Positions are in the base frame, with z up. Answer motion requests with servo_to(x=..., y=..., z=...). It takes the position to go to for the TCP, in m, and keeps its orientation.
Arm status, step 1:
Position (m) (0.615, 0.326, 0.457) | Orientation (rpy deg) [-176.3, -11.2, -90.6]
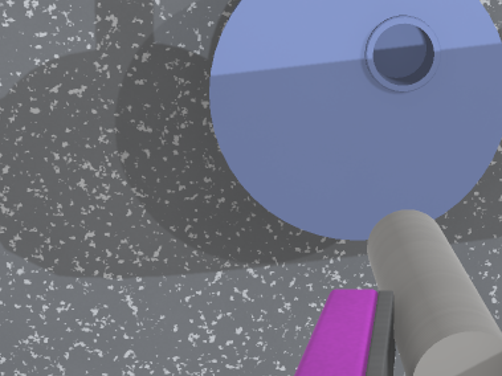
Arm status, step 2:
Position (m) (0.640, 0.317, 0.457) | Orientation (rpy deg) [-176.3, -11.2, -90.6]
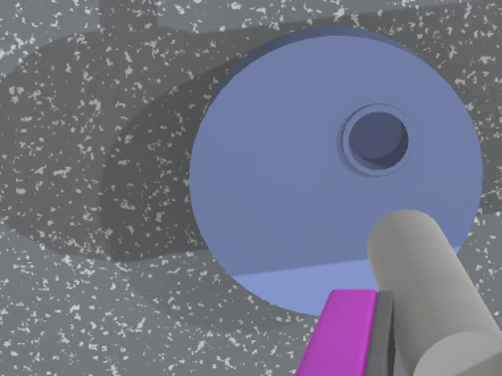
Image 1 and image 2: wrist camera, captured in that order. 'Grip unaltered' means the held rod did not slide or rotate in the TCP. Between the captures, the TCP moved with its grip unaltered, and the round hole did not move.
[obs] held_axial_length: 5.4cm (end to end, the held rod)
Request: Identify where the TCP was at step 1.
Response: (0.615, 0.326, 0.457)

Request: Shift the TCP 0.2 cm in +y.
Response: servo_to(x=0.640, y=0.319, z=0.457)
